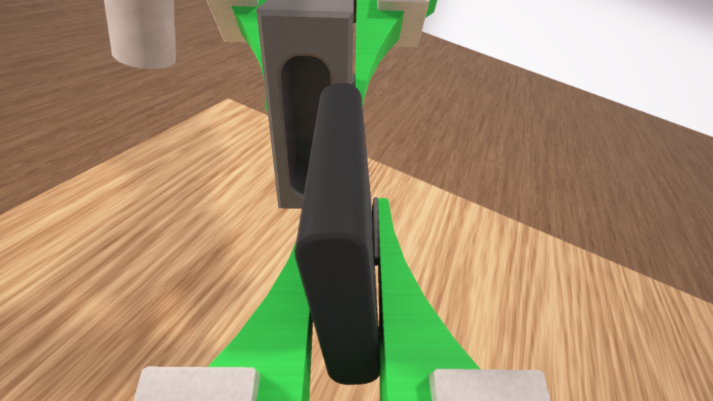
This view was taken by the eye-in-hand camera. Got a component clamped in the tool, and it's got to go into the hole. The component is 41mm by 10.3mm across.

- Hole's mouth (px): [308, 134]
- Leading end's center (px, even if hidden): [348, 155]
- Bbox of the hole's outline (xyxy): [280, 56, 331, 196]
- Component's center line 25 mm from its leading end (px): [346, 215]
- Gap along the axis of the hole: 11 mm
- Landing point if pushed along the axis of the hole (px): [348, 137]
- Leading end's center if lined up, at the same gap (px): [304, 152]

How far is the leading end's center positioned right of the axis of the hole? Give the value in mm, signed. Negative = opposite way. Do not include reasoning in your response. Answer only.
12

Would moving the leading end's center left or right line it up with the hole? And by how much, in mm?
12 mm left

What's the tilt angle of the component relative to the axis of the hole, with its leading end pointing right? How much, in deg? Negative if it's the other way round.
-1

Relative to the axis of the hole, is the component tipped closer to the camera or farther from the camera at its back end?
Farther

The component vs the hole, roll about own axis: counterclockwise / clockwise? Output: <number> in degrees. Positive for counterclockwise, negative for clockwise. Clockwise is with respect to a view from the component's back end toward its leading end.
7

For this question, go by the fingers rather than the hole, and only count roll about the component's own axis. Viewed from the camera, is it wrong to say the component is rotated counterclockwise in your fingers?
No

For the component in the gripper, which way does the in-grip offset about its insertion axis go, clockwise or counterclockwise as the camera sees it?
counterclockwise
